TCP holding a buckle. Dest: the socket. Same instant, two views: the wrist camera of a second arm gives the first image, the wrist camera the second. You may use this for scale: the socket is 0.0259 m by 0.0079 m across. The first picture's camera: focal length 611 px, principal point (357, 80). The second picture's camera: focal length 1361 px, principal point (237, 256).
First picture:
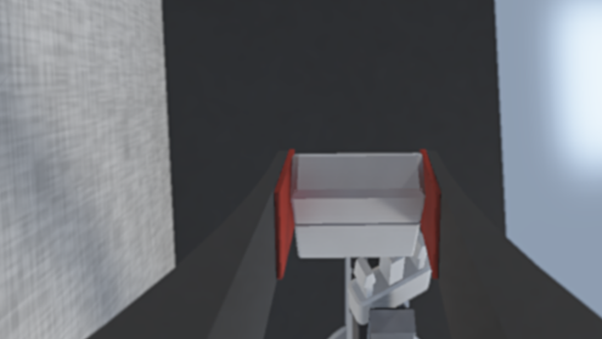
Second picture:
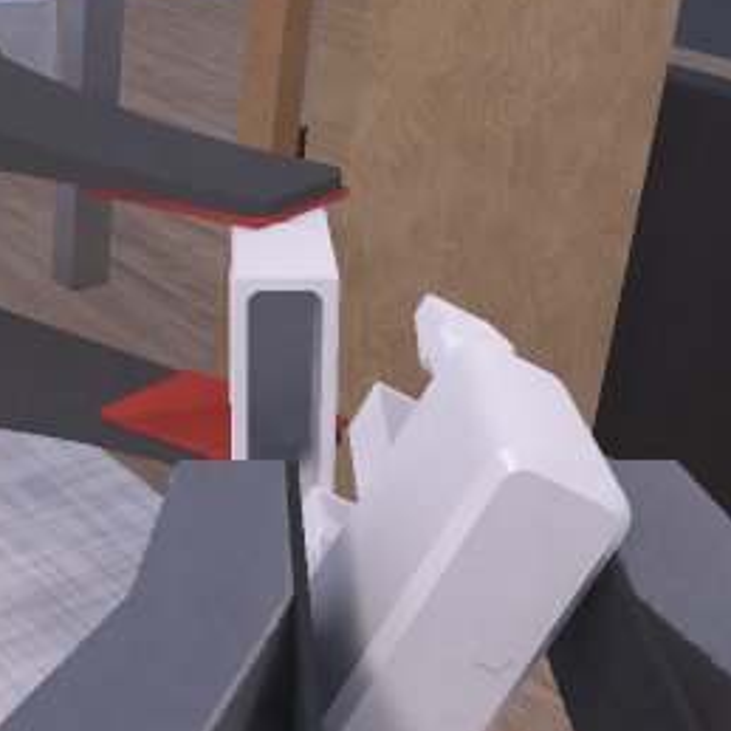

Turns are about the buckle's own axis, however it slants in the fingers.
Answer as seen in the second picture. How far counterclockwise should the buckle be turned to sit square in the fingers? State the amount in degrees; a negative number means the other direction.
+28

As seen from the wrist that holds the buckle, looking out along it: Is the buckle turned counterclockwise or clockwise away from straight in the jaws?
Clockwise
